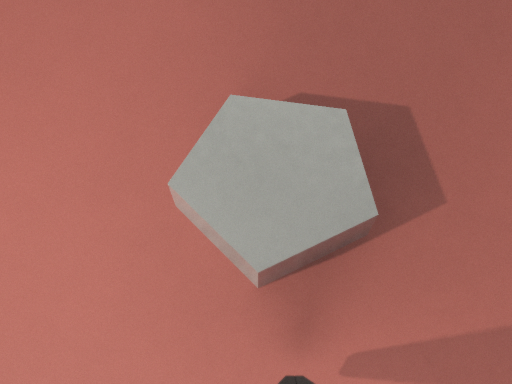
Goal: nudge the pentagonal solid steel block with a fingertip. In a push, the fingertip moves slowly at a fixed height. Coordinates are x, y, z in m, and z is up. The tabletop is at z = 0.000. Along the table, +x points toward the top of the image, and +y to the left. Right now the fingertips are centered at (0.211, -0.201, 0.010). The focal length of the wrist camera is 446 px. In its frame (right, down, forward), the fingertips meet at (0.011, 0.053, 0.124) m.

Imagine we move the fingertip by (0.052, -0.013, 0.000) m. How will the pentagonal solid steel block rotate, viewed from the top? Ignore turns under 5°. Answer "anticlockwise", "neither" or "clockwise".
anticlockwise

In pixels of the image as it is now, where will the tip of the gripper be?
(325, 213)
